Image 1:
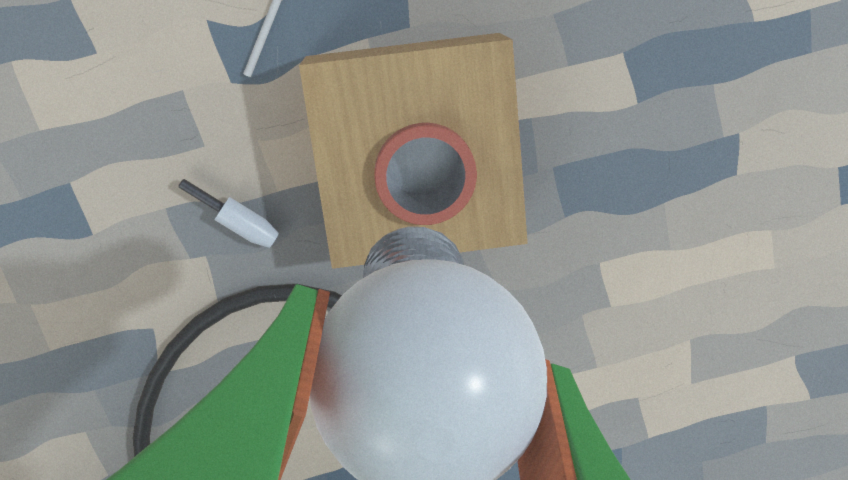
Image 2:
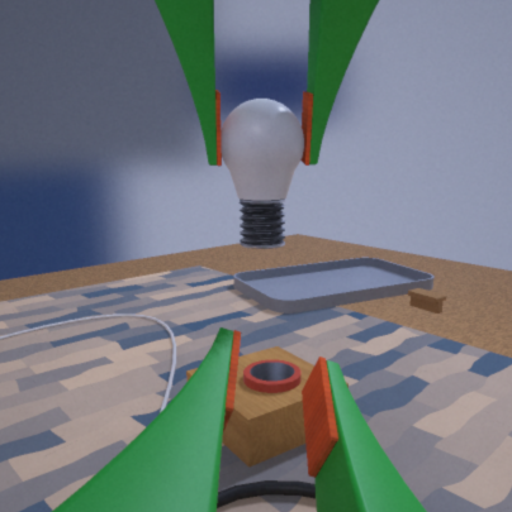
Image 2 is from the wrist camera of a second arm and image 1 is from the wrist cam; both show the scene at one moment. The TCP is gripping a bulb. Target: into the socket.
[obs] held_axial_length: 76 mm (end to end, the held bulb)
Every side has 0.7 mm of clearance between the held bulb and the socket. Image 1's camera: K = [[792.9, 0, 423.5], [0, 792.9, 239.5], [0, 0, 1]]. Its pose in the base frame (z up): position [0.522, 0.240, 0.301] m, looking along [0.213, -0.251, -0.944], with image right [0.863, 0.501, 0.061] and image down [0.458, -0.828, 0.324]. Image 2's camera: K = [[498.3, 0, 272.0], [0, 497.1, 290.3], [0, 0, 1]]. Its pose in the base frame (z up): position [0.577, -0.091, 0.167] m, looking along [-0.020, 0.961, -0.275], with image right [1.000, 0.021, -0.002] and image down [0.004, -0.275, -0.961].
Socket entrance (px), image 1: (425, 176)
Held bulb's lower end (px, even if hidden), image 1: (413, 272)
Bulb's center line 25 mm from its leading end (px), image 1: (418, 313)
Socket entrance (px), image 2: (272, 371)
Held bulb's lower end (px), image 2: (262, 245)
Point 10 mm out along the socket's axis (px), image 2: (272, 356)
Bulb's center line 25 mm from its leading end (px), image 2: (262, 199)
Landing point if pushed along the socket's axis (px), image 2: (263, 376)
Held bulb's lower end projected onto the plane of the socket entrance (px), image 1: (402, 189)
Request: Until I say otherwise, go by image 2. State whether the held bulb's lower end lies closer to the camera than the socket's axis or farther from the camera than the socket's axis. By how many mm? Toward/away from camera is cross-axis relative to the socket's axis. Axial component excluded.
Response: 7.7 mm closer
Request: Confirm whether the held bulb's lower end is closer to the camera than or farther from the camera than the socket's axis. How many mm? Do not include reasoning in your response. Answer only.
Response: 7.7 mm closer
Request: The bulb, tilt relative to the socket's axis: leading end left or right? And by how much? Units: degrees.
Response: 0 degrees
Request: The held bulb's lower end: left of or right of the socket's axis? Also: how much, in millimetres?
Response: 5.3 mm left
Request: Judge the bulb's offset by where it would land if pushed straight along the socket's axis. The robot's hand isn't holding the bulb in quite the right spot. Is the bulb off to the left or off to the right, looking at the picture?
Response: It's off to the left.
